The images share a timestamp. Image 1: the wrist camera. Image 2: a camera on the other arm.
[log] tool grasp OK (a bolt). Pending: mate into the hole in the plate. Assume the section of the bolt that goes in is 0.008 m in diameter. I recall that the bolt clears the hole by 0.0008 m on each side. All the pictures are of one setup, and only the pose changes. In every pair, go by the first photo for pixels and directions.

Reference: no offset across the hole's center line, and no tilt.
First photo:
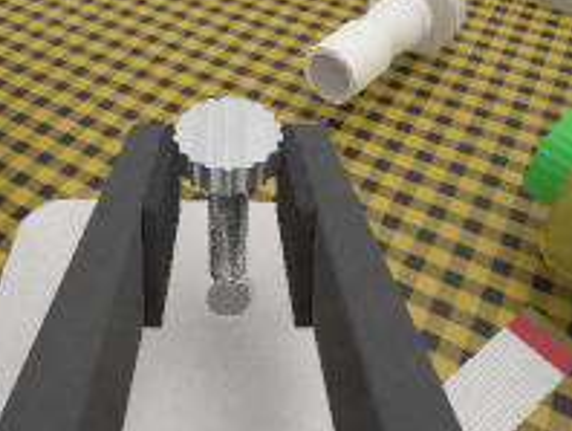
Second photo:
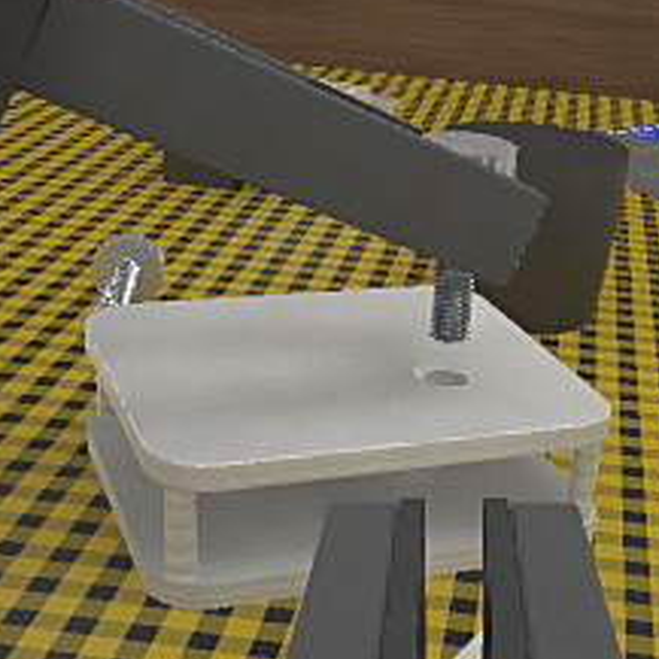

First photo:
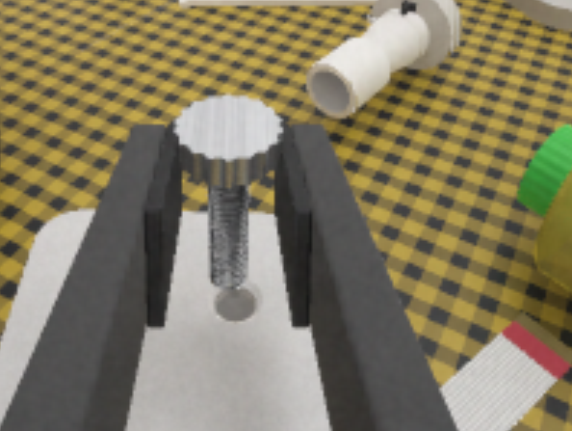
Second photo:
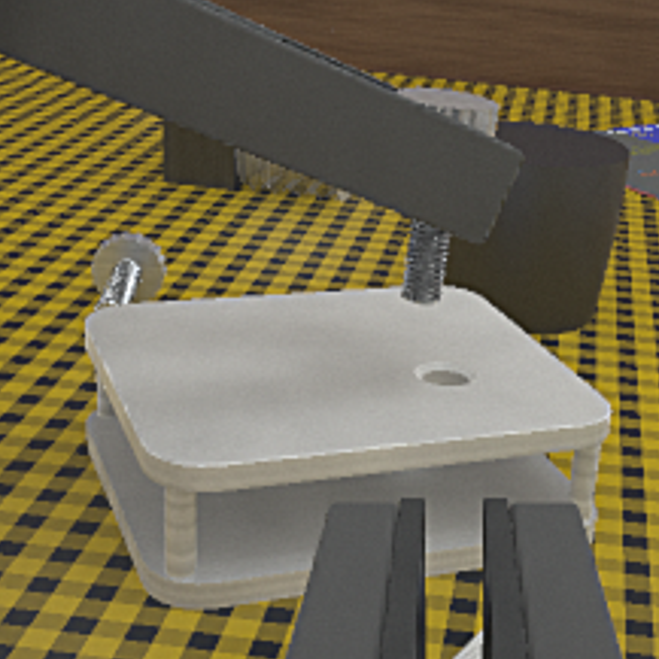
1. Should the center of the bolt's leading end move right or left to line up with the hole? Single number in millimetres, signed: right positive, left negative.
+1

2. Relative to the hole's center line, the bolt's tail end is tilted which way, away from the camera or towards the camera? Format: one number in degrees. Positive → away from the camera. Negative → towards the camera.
+3

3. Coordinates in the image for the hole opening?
(235, 299)

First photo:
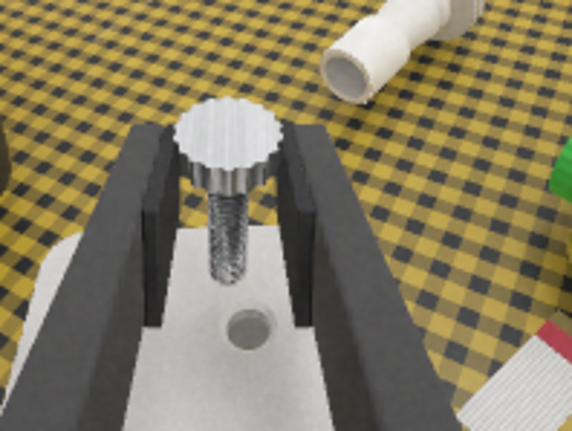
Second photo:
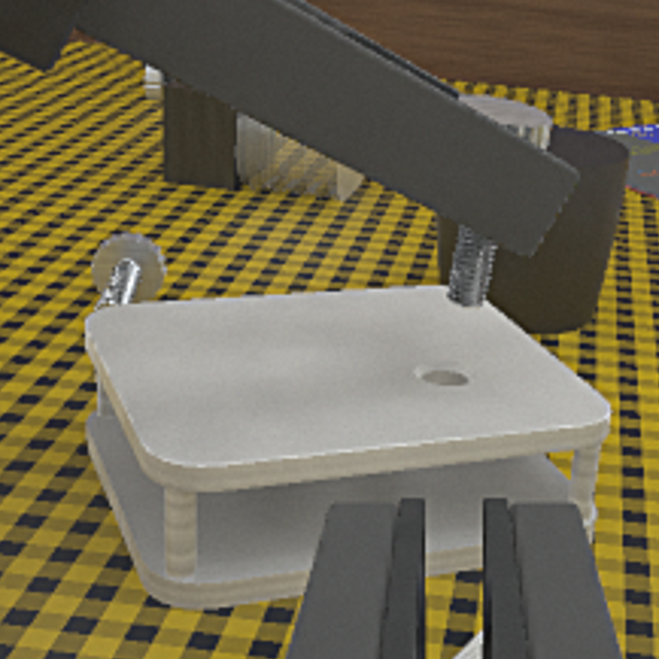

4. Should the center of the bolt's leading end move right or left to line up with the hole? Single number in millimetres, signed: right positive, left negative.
+3

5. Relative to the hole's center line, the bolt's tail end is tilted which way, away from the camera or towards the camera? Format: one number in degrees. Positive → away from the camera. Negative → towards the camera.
+3

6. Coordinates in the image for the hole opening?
(247, 325)

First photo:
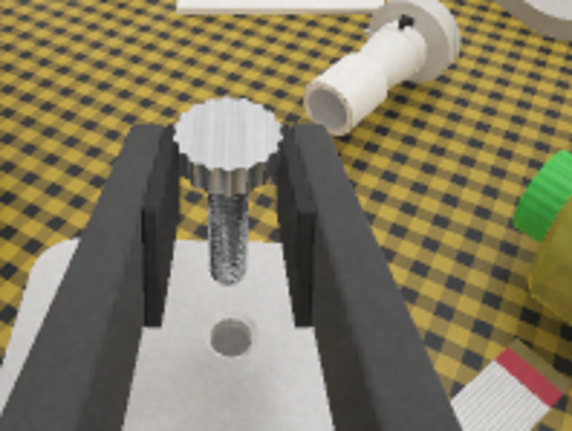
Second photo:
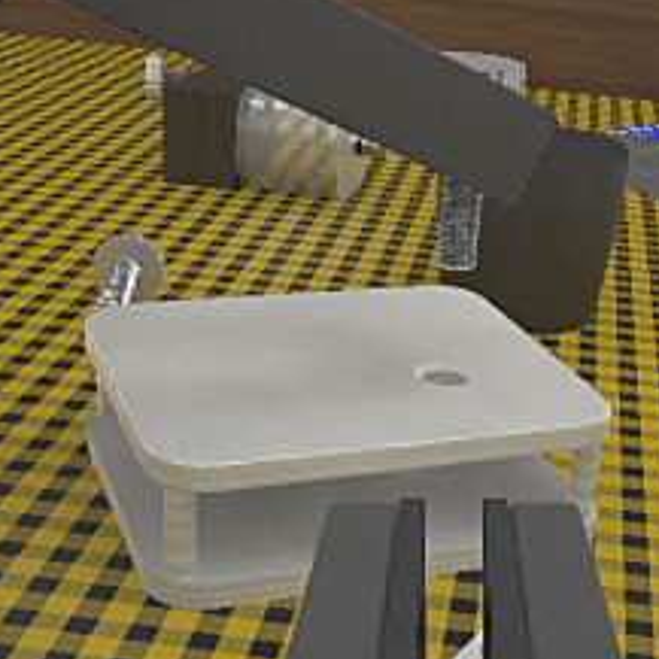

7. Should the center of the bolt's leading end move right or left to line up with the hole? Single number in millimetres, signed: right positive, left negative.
+1

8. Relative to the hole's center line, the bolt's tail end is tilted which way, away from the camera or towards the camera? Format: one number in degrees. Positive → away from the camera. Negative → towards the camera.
0

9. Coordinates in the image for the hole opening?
(230, 333)
